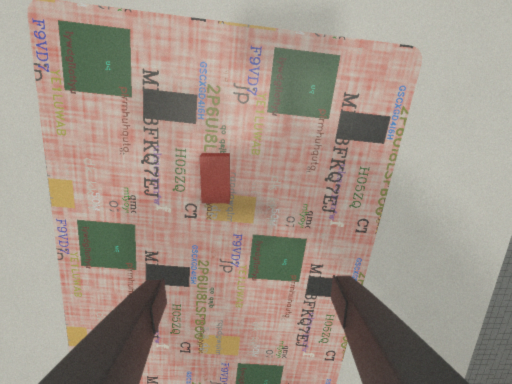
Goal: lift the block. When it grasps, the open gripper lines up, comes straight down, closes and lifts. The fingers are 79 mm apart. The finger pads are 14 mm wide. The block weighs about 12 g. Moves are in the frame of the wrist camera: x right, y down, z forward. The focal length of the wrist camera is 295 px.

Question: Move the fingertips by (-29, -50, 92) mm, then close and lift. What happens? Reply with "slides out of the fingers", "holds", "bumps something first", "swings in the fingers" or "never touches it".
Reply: never touches it

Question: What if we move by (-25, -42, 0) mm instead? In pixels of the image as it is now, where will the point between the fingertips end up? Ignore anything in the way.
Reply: (196, 201)

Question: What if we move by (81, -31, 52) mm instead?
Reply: (374, 214)
